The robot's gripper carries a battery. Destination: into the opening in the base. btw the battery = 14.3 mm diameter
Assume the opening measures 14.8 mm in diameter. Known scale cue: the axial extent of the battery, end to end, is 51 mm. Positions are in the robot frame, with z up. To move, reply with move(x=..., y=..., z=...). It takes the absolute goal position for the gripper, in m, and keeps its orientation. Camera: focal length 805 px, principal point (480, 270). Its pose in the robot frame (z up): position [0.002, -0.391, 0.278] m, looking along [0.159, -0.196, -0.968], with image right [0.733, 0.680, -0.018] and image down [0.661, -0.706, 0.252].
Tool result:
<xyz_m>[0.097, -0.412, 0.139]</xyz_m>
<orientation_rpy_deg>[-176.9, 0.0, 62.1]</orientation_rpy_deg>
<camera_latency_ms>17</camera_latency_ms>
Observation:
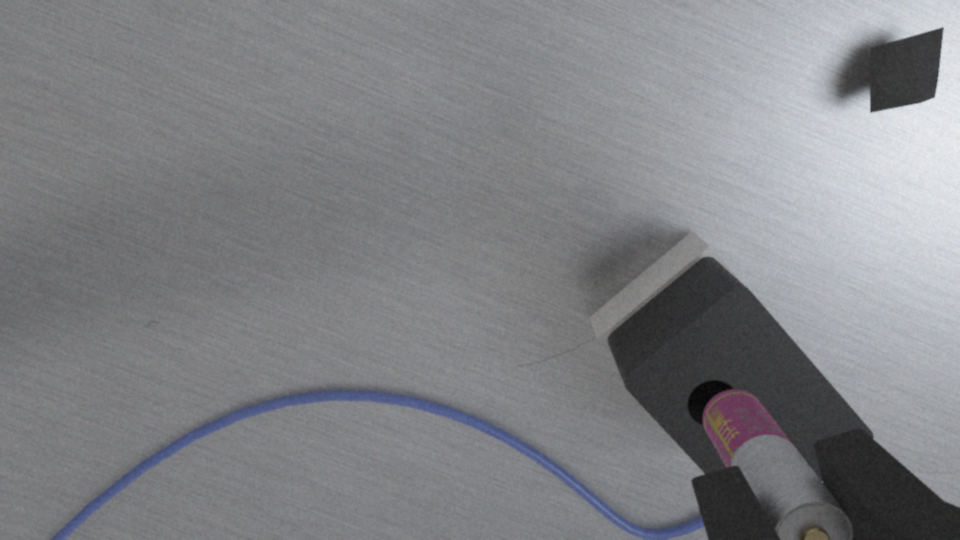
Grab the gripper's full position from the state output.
[0.097, -0.412, 0.139]
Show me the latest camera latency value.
17 ms
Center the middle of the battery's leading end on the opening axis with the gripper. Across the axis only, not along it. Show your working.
Now at [0.097, -0.412, 0.139]
Move by [0.015, -0.006, 0.000]
x: 0.097 + 0.015 = 0.112
y: -0.412 - 0.006 = -0.418
z: 0.139 + 0.000 = 0.139
Final answer: move(x=0.112, y=-0.418, z=0.139)
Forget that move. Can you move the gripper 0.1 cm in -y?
move(x=0.097, y=-0.413, z=0.139)
